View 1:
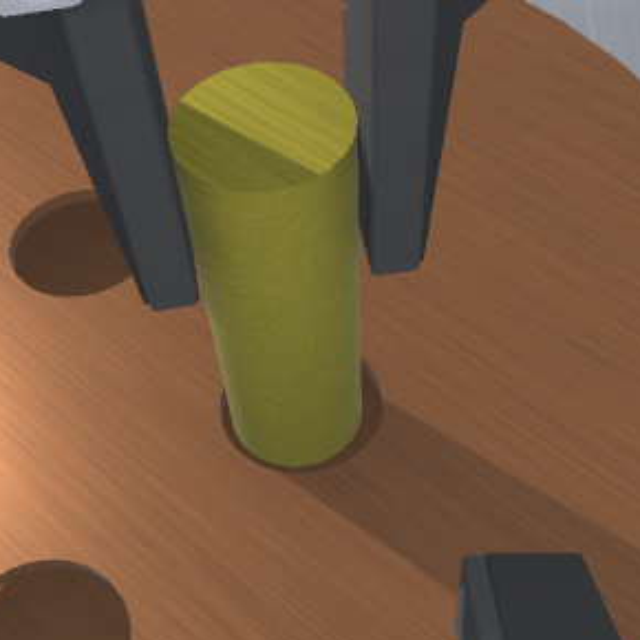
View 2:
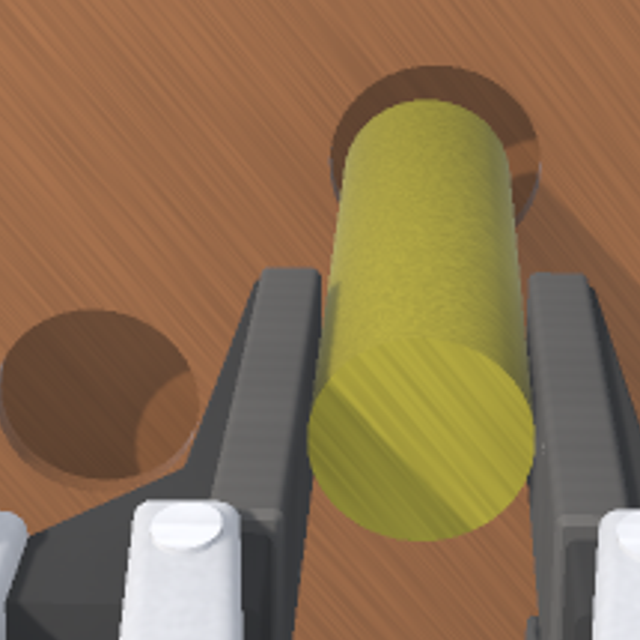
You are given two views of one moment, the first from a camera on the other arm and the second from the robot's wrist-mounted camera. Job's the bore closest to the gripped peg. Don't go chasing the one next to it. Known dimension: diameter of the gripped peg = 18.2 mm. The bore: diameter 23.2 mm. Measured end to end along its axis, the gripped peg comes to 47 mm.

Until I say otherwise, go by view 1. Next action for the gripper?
It's lined up and straight, so slide it straight in.
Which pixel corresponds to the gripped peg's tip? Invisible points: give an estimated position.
(296, 411)
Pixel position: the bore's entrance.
(301, 402)
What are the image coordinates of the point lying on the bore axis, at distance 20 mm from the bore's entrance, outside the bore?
(291, 307)
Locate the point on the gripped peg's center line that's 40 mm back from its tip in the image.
(269, 186)
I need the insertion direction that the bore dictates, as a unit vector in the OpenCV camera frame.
[0.05, 0.47, 0.88]
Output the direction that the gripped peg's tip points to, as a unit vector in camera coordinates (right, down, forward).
[0.05, 0.47, 0.88]
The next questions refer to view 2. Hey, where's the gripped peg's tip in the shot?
(426, 177)
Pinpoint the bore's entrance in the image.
(435, 165)
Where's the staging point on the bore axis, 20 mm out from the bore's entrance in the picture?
(434, 254)
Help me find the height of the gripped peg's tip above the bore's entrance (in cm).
0.02 cm
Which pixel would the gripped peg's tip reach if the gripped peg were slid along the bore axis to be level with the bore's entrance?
(426, 177)
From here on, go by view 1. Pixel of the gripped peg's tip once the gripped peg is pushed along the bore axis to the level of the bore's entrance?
(296, 412)
